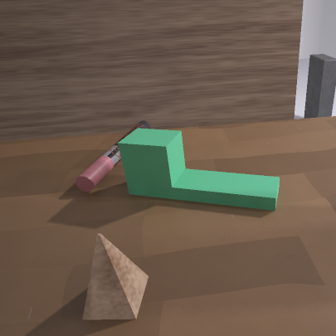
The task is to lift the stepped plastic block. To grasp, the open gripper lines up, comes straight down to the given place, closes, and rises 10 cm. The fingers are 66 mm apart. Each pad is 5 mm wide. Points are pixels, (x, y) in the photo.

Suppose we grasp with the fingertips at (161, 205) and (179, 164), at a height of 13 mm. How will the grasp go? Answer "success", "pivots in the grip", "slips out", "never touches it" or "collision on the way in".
success
